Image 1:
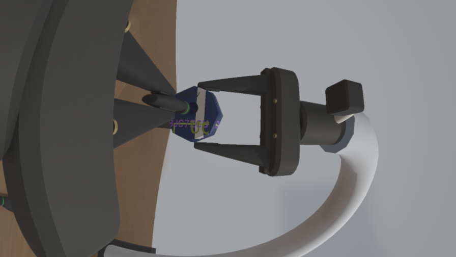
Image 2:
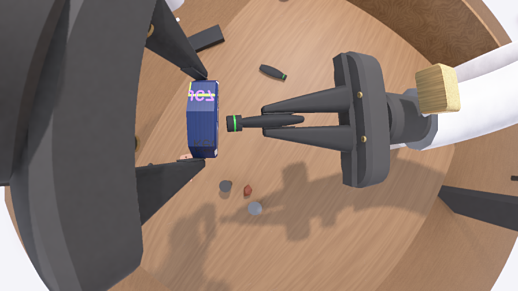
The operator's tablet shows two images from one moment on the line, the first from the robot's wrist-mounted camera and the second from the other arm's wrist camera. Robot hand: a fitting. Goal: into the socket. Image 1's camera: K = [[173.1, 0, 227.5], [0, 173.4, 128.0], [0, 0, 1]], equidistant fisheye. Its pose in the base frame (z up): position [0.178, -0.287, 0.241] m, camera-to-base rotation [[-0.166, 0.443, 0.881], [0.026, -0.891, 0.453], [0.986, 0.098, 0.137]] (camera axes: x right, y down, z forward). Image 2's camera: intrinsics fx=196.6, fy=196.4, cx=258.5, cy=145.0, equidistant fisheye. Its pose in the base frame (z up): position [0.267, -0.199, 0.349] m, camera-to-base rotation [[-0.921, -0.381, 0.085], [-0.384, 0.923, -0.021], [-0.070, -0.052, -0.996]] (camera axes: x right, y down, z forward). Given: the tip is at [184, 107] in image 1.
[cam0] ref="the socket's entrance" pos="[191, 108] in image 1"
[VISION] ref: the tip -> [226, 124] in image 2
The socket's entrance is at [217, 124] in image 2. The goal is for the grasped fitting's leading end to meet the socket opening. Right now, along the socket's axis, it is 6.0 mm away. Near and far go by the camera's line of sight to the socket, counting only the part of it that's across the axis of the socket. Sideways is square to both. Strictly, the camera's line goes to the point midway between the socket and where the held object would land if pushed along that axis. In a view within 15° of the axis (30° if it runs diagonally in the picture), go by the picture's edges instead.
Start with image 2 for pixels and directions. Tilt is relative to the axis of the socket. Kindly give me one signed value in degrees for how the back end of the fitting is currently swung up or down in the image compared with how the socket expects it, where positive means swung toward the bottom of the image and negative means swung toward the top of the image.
-5°
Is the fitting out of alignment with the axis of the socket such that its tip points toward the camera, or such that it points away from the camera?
toward
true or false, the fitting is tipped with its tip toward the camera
true
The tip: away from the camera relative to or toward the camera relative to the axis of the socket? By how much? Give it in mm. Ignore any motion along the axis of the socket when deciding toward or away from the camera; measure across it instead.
away, 4.9 mm
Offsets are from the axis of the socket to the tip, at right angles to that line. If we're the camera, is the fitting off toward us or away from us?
away from us
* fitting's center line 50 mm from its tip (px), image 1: [152, 99]
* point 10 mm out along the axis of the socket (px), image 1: [188, 105]
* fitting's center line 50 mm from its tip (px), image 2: [296, 119]
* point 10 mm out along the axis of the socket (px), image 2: [233, 124]
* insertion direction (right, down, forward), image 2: [-0.98, 0.00, -0.18]
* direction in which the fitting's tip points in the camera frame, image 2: [-0.97, 0.09, -0.21]
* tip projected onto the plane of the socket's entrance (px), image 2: [217, 123]
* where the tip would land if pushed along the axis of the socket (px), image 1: [186, 109]
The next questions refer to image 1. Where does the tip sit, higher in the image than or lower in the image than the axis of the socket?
lower
